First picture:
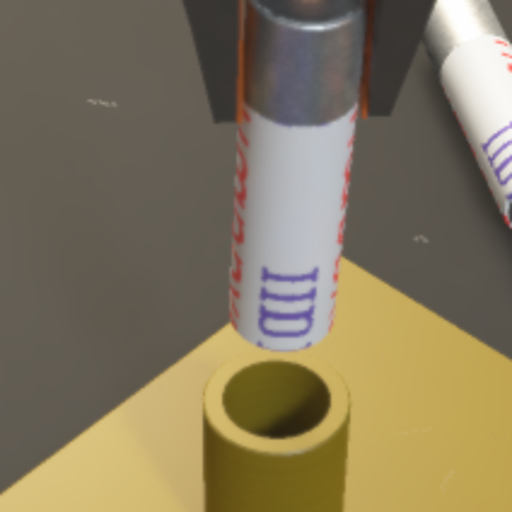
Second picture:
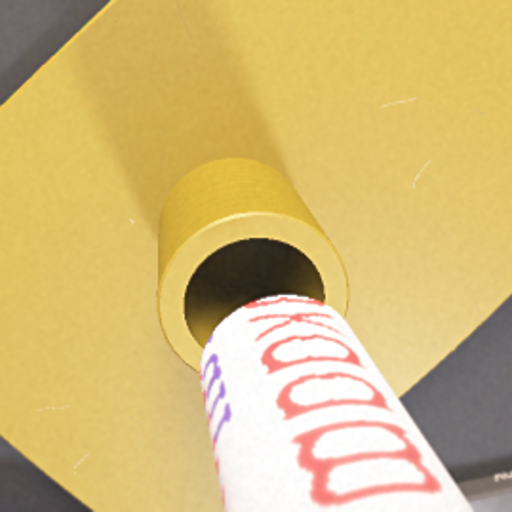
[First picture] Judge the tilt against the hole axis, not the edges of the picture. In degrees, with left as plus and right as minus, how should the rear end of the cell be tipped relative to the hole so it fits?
+2.3°
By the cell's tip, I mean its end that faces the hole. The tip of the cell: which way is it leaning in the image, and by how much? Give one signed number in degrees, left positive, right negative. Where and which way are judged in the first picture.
2.3°
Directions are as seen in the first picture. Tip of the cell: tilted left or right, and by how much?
Left by 2.3°
